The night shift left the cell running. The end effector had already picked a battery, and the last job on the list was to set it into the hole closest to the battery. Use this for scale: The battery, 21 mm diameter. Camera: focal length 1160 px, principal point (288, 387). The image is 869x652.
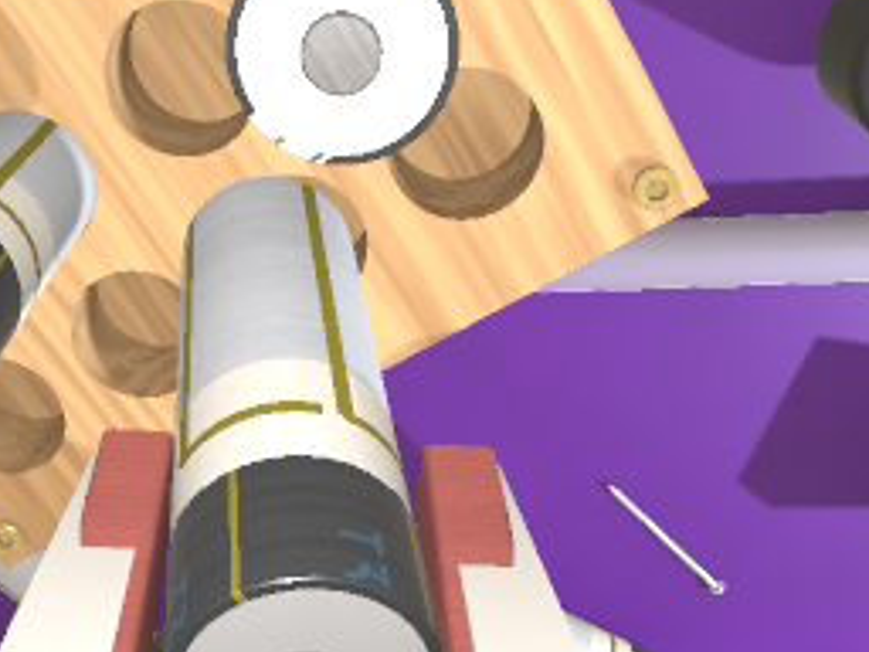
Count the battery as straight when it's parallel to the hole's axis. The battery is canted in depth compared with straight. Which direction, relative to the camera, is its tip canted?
Toward the camera
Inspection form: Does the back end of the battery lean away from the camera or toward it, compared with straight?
The back end leans 3° away from the camera.
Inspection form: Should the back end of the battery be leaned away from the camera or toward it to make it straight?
The back end should be leaned 3° toward the camera.
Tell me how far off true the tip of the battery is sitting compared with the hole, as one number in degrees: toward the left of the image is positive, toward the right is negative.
9°
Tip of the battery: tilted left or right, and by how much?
Left by 9°
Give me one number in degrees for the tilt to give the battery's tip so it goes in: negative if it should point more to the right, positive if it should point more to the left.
-9°
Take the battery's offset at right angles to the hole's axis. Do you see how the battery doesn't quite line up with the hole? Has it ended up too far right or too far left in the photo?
It's ended up too far left.
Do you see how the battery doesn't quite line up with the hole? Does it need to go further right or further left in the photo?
It needs to go further right.
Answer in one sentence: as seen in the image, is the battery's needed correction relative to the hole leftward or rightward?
Its needed correction is rightward.
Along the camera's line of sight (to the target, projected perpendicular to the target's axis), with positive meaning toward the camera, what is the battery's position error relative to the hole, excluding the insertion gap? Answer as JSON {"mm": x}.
{"mm": 7.3}
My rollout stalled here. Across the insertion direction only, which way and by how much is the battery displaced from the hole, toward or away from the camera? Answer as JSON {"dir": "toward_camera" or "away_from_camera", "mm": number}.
{"dir": "toward_camera", "mm": 7.3}
